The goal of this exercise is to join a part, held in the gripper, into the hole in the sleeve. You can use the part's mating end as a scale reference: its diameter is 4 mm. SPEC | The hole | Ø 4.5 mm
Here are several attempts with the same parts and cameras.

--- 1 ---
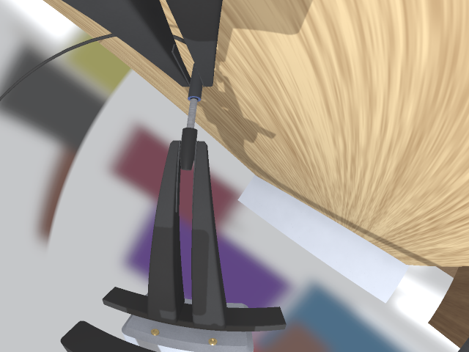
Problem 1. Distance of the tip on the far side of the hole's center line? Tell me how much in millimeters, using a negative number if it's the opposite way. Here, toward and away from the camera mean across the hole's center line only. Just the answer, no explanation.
0.1
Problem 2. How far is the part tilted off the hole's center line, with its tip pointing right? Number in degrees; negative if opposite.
1
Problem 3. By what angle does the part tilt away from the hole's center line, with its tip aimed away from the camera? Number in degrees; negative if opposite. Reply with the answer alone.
3
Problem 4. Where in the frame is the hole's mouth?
x=194, y=99
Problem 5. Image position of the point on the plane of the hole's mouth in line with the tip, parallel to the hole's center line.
x=194, y=99

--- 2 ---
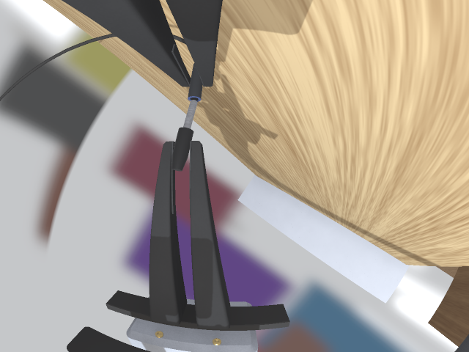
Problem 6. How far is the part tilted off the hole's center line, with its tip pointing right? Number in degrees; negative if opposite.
8
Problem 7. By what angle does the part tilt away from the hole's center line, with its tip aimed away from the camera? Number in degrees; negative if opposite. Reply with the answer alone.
7
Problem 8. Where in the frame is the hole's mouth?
x=194, y=99
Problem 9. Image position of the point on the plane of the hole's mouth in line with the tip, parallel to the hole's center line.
x=194, y=99

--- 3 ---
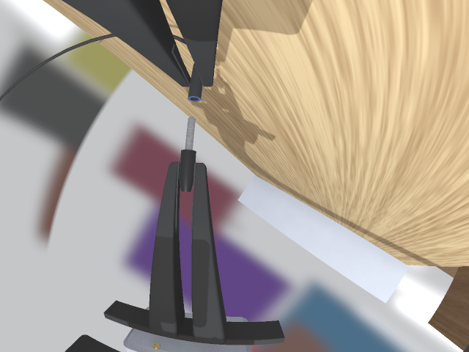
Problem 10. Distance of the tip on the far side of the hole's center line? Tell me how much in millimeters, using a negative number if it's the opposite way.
0.0
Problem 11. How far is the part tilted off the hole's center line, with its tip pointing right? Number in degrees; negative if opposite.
0
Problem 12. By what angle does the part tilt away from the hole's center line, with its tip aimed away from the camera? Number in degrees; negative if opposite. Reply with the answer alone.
0
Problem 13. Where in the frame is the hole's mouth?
x=194, y=99
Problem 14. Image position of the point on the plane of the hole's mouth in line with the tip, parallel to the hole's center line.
x=194, y=99

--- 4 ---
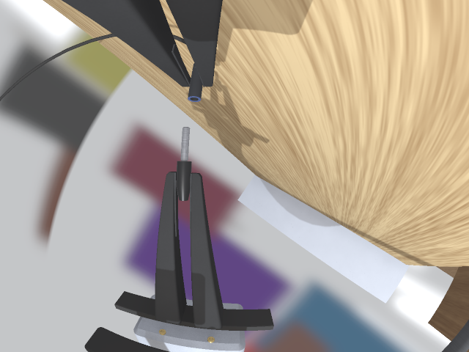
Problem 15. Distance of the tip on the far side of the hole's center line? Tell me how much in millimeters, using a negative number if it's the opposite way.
0.7
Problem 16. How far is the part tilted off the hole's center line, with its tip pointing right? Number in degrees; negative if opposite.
-2
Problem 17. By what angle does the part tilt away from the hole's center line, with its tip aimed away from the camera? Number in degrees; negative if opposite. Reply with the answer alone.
-8
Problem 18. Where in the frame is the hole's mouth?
x=194, y=99
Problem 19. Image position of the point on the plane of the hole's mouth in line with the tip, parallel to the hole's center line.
x=189, y=99

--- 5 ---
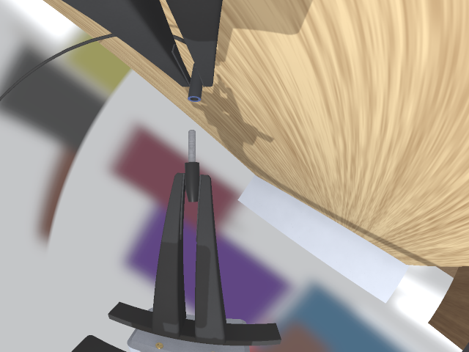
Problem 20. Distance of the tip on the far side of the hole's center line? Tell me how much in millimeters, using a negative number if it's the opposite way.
5.2
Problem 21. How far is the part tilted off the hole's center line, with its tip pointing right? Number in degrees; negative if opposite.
-5
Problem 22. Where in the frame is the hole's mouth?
x=194, y=99
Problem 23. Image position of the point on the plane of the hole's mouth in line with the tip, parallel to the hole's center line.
x=195, y=102

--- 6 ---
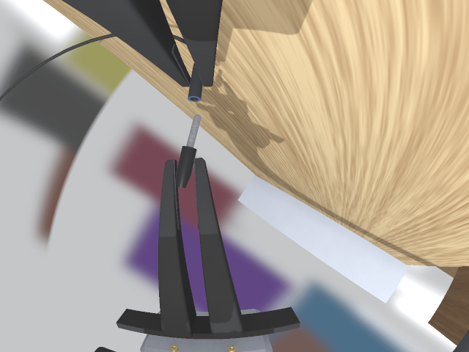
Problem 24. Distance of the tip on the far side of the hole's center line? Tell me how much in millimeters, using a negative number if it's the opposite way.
0.8
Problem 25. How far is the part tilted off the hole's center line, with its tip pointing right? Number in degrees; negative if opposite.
9
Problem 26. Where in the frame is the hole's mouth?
x=194, y=99
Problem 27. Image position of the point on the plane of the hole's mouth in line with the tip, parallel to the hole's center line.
x=199, y=100

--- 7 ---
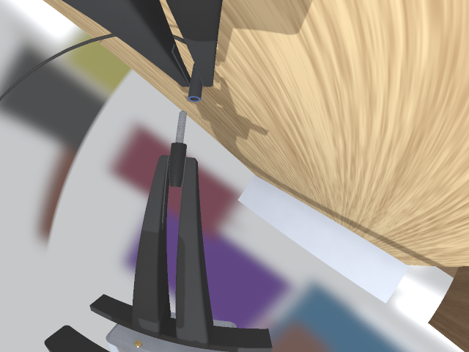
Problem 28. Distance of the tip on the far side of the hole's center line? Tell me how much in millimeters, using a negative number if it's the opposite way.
-1.9
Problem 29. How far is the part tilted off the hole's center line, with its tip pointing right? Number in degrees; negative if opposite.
1
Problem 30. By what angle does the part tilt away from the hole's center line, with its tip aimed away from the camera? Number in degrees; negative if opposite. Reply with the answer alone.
6
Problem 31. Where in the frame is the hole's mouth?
x=194, y=99
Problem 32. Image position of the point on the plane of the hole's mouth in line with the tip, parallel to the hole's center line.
x=185, y=96

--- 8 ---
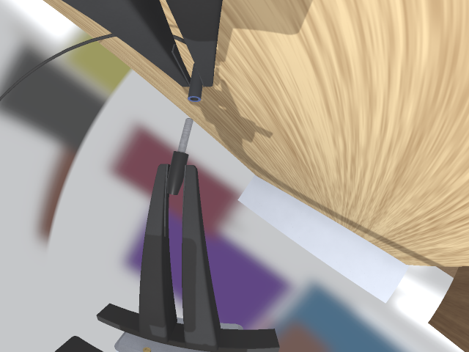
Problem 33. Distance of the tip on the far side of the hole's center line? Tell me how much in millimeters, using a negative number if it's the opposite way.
-3.2
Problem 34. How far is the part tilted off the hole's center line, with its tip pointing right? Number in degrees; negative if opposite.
8
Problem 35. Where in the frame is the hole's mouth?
x=194, y=99
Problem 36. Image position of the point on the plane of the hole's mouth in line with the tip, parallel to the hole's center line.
x=192, y=96
